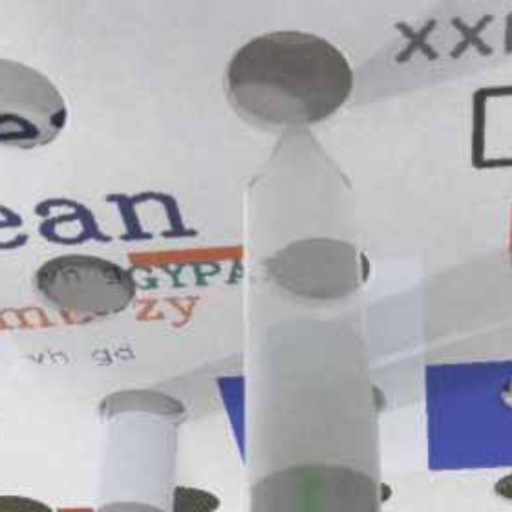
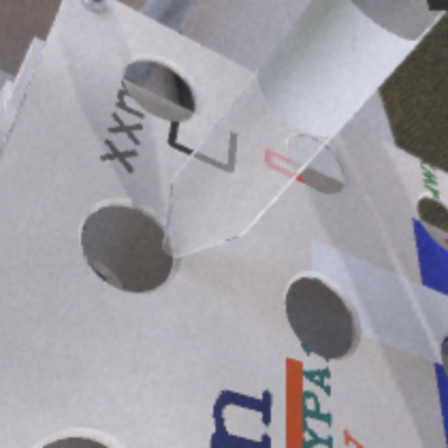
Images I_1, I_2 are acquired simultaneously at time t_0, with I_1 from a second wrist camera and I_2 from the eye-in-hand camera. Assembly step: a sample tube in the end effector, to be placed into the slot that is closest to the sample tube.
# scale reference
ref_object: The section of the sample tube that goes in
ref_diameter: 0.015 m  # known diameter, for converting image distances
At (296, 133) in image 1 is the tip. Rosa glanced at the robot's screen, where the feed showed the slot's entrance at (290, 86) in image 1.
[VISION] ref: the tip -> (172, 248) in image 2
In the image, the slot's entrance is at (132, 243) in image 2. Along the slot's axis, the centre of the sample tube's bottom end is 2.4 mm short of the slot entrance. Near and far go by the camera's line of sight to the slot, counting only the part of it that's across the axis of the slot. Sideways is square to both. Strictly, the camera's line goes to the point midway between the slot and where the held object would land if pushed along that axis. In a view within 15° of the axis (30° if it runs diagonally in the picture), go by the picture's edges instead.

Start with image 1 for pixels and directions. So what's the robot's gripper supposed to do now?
Swing the sample tube's rear end 2.4° to the left and 2.4° away from the viewer, pivoting on its tip. Shift the sample tube 1.0 mm to the left and 6.3 mm toward the viewer. Then push it straight in.
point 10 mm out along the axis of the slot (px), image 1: (289, 138)
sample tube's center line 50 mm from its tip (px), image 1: (310, 427)
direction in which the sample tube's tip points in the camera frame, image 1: [-0.04, -0.84, 0.54]
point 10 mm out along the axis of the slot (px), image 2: (161, 212)
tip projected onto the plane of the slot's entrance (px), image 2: (165, 255)
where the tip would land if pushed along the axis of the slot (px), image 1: (296, 121)
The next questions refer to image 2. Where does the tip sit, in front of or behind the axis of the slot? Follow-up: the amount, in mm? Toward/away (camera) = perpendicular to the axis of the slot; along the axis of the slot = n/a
behind, 3.0 mm
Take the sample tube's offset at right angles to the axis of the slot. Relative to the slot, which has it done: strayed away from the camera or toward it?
away
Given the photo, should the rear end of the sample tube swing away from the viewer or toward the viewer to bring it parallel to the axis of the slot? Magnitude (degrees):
toward, 1.4°
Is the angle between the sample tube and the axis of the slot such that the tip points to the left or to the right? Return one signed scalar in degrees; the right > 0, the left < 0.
3.0
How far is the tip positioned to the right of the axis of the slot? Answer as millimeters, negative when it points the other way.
5.6
